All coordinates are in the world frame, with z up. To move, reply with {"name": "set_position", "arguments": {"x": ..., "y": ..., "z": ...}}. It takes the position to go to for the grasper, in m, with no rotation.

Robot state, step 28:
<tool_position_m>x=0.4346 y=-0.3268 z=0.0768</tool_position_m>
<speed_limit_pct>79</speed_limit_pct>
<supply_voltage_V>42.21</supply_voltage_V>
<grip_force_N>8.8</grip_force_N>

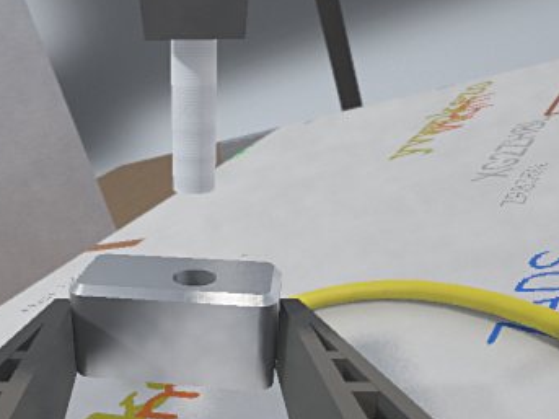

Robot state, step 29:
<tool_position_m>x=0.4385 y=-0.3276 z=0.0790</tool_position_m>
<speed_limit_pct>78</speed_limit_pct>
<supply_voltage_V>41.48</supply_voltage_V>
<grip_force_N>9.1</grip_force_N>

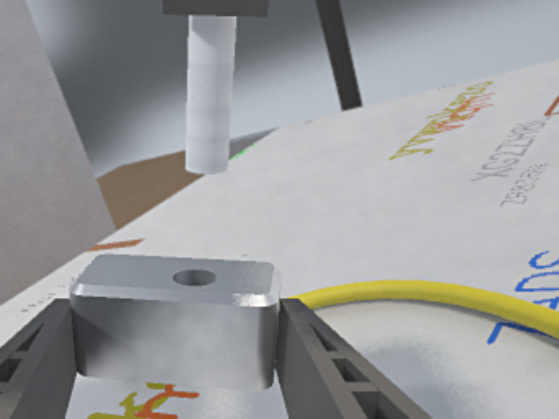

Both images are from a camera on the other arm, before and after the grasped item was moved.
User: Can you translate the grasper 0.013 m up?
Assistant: {"name": "set_position", "arguments": {"x": 0.4385, "y": -0.3276, "z": 0.0920}}
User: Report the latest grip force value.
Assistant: 9.1 N
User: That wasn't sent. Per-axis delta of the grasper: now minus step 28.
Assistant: x=0.0039 y=-0.0008 z=0.0022
